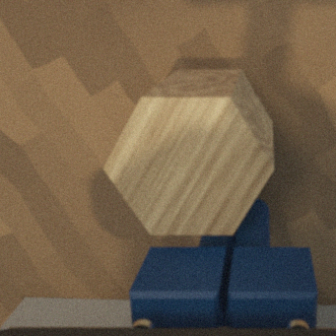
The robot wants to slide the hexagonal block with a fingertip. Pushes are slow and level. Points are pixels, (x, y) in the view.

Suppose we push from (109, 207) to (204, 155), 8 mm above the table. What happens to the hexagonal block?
It slides, and turns counterclockwise by about 45° (seen from above).

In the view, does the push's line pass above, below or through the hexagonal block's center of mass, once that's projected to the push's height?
Below it

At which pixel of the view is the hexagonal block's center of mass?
(201, 141)

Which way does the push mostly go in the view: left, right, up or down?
right
